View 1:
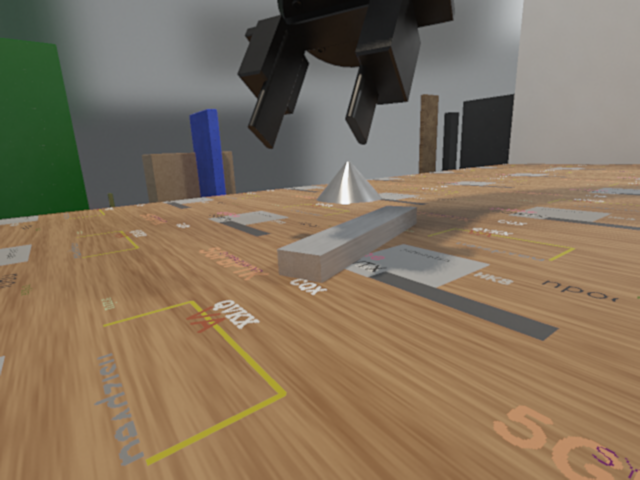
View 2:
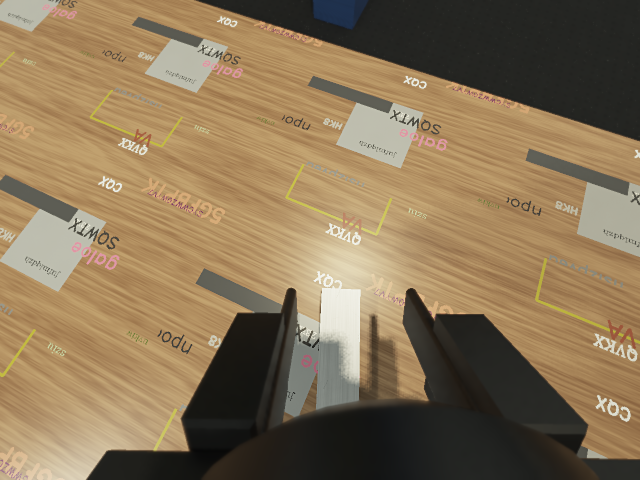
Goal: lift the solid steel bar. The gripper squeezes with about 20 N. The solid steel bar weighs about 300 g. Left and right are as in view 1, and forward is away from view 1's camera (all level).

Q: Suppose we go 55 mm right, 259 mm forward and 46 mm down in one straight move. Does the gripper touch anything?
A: Yes
